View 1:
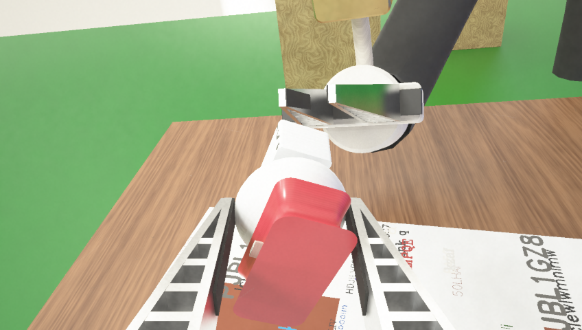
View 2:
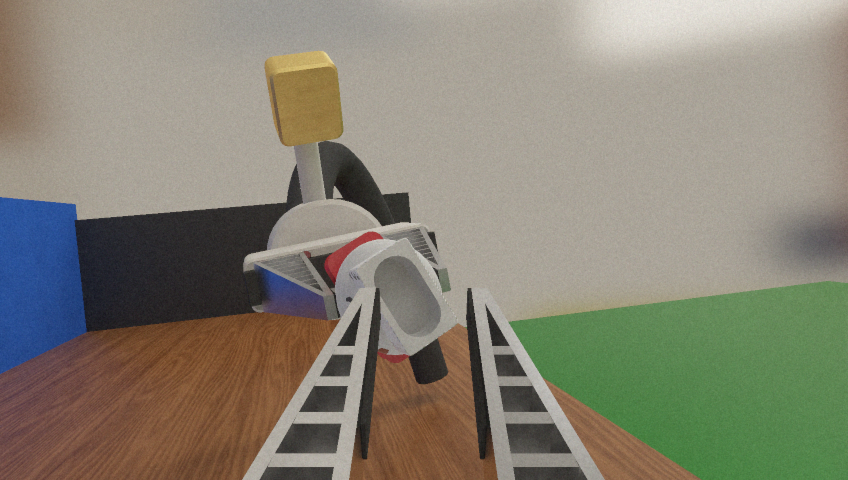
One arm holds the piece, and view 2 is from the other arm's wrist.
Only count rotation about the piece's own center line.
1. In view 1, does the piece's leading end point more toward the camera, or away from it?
away
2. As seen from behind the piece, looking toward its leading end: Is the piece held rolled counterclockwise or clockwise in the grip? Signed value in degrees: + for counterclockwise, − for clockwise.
-20
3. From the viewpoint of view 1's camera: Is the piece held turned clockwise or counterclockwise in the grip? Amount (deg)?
clockwise, 20°
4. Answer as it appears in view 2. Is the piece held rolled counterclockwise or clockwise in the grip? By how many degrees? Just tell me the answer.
counterclockwise, 20°
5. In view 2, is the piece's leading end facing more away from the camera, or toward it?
toward
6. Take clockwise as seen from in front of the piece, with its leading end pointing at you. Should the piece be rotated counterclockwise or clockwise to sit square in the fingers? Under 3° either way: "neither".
clockwise
